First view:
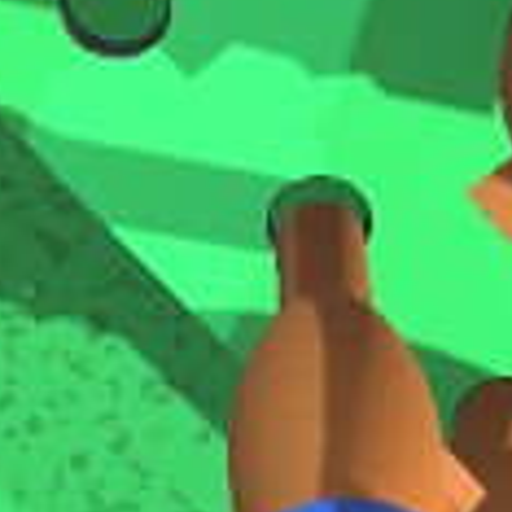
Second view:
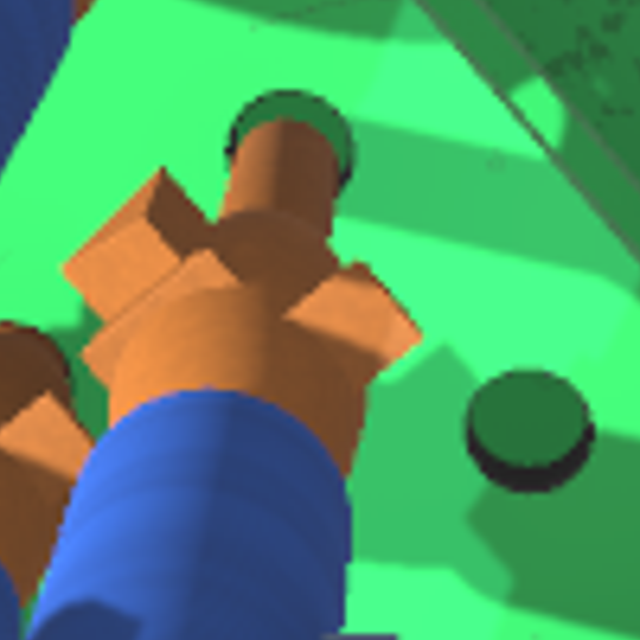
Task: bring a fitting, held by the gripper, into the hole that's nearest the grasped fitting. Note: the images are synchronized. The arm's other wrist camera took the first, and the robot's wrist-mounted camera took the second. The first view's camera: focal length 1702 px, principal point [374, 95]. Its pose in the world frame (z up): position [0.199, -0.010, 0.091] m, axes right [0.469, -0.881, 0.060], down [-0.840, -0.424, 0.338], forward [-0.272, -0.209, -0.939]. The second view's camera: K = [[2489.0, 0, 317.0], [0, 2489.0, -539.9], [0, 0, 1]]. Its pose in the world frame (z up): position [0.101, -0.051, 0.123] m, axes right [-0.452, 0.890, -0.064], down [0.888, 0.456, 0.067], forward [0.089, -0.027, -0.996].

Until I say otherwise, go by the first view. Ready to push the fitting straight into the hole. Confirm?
Yes. It's lined up and straight, so guide it straight in.
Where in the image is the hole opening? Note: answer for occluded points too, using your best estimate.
[319, 224]
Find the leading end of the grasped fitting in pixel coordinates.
[320, 239]
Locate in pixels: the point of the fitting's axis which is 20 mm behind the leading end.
[329, 370]
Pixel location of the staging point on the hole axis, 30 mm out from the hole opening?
[334, 431]
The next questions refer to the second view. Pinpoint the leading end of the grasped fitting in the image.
[286, 170]
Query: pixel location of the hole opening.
[290, 153]
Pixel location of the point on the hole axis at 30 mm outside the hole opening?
[245, 359]
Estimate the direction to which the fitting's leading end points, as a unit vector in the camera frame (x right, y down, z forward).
[0.06, -0.07, 1.00]
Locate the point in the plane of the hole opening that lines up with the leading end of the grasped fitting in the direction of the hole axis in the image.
[290, 154]
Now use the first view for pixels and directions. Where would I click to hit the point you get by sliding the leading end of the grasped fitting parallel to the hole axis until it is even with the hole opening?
[319, 223]
